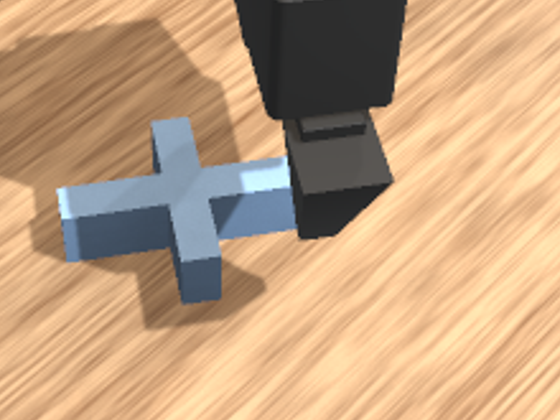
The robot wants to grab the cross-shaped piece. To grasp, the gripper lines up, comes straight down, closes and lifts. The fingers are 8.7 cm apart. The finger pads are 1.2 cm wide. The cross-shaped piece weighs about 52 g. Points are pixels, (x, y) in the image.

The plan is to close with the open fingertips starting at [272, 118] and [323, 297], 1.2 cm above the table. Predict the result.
It's held firmly, and lifts cleanly.
